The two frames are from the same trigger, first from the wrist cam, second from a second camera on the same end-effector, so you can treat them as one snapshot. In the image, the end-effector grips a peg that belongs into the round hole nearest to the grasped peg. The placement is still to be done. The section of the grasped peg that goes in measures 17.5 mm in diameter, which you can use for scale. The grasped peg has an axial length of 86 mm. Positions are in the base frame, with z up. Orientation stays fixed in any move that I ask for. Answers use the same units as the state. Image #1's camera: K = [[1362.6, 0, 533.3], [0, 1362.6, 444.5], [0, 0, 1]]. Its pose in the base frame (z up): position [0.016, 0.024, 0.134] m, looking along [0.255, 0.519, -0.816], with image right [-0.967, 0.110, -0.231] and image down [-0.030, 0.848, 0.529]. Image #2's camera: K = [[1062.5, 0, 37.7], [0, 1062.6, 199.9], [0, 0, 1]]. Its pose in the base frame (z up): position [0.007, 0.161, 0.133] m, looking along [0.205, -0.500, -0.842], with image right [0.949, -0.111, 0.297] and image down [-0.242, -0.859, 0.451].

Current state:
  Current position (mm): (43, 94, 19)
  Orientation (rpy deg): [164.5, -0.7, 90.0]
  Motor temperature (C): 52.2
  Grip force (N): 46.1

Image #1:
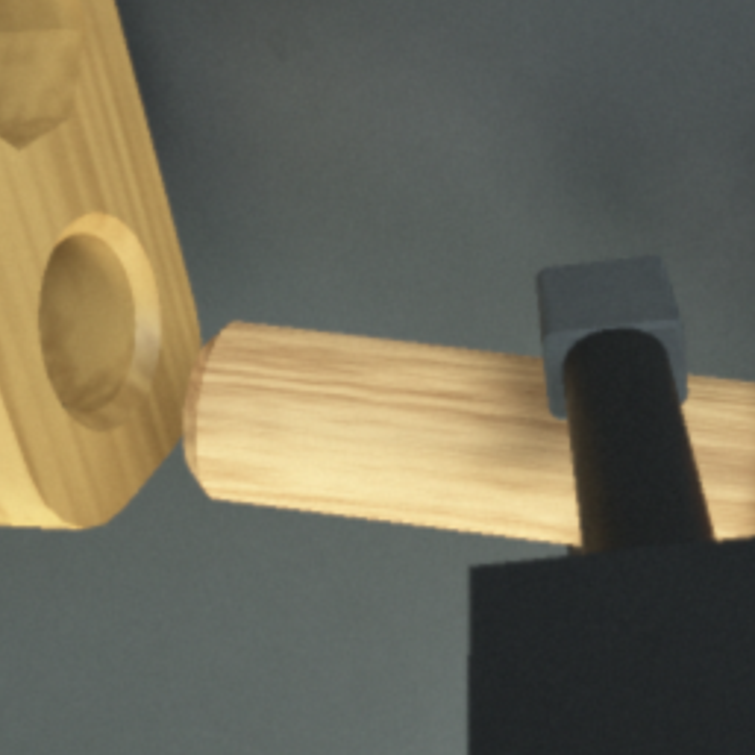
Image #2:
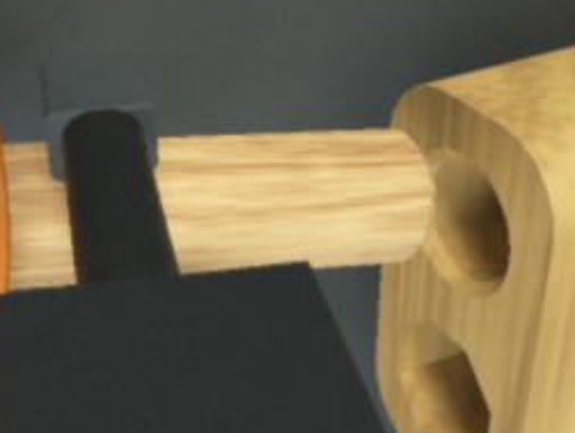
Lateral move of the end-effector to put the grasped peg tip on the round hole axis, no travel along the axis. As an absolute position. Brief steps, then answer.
Now at (43, 94, 19)
Move by (0, -8, -2)
x: 43 + 0 = 43
y: 94 - 8 = 86
z: 19 - 2 = 17
Final answer: (43, 86, 17)
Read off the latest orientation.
[164.5, -0.7, 90.0]
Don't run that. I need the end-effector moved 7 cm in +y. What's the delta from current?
(0, 70, 0)
